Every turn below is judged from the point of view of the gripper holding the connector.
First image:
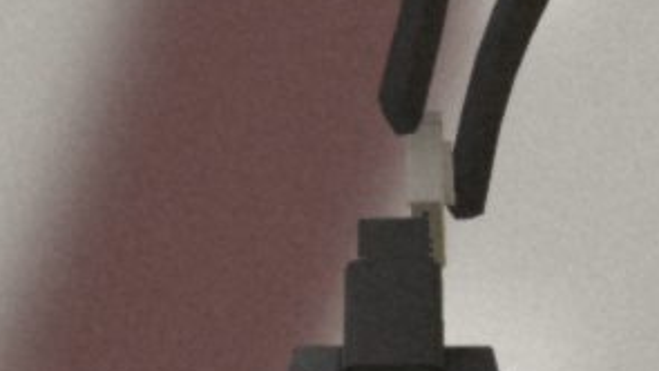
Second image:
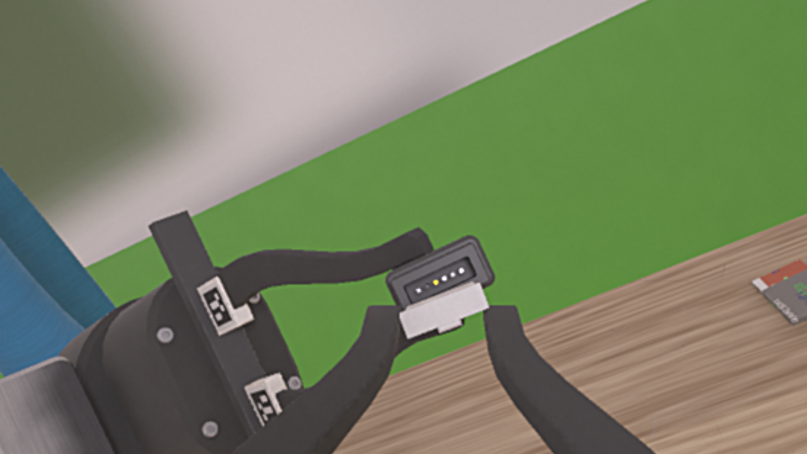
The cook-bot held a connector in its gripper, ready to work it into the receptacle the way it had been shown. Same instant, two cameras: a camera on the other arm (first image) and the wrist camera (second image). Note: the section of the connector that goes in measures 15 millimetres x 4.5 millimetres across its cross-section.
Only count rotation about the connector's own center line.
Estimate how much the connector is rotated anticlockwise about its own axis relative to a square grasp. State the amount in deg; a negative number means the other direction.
21
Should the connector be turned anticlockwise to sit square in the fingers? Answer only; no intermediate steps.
no
